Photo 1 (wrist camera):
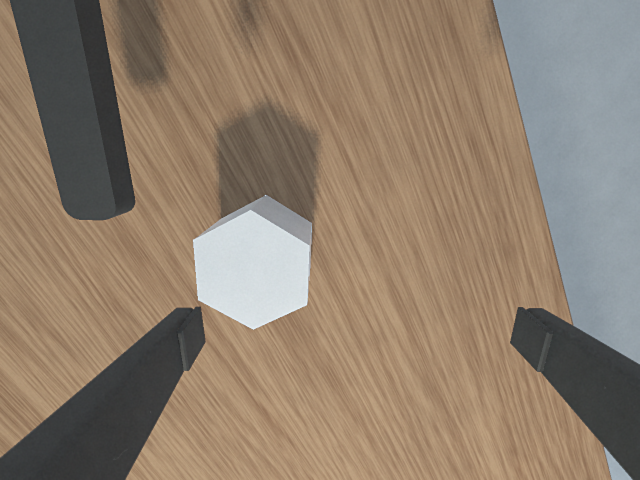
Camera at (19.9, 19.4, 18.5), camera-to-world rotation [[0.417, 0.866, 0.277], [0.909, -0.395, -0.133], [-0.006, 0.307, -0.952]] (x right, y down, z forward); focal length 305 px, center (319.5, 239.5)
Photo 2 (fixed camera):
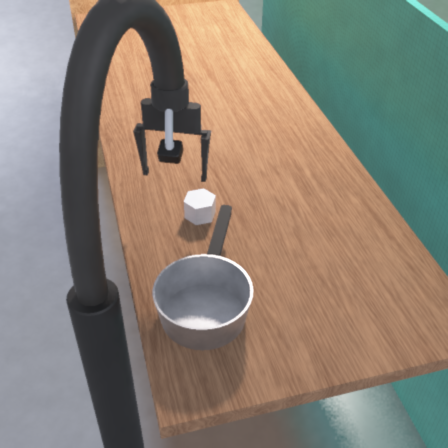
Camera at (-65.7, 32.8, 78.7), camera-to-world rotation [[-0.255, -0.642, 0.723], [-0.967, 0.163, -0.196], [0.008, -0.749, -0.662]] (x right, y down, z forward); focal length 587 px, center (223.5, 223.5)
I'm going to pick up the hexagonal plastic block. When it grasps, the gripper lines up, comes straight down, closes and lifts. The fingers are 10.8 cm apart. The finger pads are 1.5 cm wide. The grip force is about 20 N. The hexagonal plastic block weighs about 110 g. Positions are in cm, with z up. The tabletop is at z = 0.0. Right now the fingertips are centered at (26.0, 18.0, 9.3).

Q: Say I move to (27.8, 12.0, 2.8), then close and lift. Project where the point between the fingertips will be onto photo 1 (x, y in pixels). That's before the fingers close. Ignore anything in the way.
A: (263, 323)

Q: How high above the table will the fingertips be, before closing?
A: 2.8 cm

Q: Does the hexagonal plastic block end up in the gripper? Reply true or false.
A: false

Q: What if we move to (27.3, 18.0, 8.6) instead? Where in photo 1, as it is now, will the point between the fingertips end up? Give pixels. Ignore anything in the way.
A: (369, 343)
